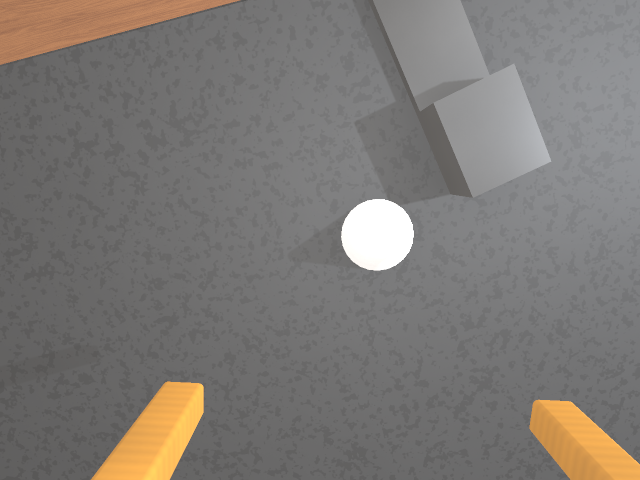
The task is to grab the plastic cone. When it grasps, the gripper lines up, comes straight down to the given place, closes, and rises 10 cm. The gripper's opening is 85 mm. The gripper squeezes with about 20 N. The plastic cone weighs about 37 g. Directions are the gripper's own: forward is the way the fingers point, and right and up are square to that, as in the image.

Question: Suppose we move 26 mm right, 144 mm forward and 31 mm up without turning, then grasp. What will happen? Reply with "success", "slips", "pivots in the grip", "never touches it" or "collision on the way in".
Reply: slips

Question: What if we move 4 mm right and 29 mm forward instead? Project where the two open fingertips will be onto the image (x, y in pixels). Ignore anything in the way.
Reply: (240, 351) and (497, 363)

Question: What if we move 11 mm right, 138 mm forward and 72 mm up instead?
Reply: (294, 150) and (443, 158)

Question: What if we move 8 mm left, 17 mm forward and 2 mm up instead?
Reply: (194, 359) and (475, 373)

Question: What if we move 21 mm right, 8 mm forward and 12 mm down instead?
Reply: (286, 424) and (583, 438)

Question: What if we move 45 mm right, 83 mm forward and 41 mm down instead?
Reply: (346, 386) and (523, 395)

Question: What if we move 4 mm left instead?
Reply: (188, 398) and (514, 413)

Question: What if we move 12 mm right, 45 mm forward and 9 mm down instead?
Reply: (272, 356) and (499, 367)
